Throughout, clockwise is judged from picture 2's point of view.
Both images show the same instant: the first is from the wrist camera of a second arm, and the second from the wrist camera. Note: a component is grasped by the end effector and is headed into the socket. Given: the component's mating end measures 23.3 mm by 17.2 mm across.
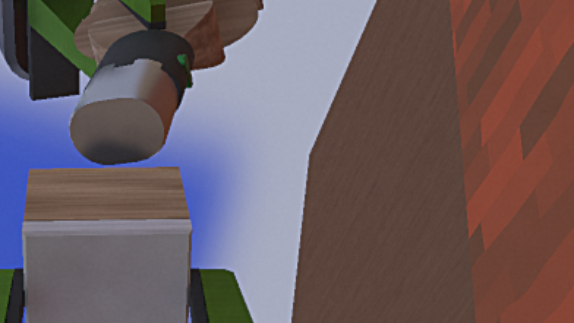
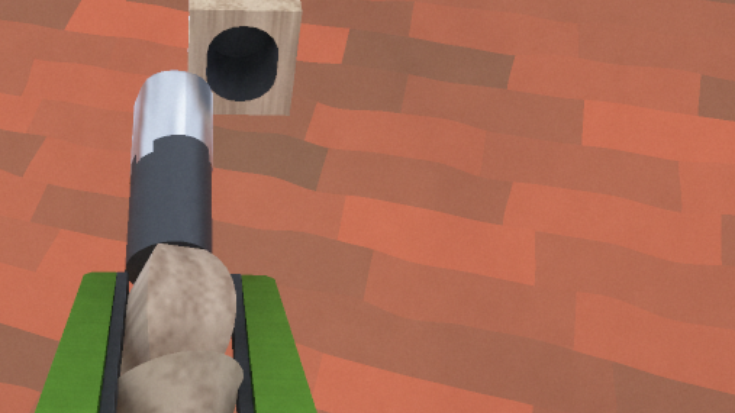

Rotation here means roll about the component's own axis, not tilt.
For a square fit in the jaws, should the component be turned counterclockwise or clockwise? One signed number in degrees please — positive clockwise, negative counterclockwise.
-15
